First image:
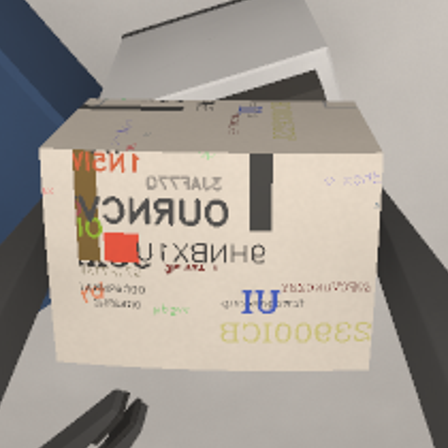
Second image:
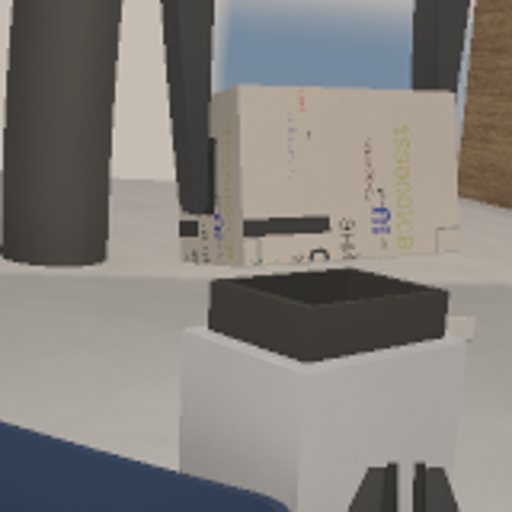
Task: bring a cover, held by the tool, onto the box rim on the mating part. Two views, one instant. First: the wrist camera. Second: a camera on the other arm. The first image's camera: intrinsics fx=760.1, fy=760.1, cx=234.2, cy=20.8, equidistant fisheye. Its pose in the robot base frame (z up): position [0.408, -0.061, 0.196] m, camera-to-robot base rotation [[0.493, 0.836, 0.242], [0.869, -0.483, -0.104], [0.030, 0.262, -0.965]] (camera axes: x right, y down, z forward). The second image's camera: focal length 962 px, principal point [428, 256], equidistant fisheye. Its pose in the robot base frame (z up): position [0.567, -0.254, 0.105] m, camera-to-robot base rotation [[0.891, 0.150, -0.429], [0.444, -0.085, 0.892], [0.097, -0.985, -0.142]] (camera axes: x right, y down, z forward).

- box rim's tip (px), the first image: [237, 187]
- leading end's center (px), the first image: [221, 192]
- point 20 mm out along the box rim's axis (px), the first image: [241, 243]
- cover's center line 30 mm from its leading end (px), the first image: [210, 262]
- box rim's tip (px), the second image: [333, 285]
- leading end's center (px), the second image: [317, 257]
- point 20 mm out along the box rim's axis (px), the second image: [341, 187]
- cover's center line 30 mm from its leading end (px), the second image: [312, 109]
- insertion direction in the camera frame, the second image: [-0.10, 0.99, 0.14]
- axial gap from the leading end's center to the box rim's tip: 5 mm
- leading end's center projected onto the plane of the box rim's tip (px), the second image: [315, 283]
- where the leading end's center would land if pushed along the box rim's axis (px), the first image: [220, 178]
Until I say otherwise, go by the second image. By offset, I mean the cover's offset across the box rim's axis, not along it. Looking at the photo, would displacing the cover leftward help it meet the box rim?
No
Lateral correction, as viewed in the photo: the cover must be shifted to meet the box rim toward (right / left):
Right
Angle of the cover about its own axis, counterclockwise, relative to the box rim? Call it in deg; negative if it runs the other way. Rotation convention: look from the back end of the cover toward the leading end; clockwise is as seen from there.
-17
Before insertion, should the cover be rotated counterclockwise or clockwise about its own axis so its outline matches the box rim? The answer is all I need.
counterclockwise
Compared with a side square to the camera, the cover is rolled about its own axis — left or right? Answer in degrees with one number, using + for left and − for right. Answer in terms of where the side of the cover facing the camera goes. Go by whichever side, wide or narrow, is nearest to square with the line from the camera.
-27
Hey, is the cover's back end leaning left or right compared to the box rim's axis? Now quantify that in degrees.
left, 7 degrees
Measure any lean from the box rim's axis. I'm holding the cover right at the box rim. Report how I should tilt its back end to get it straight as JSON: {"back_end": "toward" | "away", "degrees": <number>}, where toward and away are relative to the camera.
{"back_end": "toward", "degrees": 6}
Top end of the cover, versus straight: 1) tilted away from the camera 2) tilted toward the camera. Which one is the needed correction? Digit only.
2
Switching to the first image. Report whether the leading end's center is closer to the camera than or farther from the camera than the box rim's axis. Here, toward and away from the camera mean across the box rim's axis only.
closer
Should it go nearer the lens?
No
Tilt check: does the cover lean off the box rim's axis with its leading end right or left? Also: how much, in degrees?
right, 3 degrees
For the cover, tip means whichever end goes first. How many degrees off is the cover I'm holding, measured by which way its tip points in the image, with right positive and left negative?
3°
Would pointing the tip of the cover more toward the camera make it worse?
No
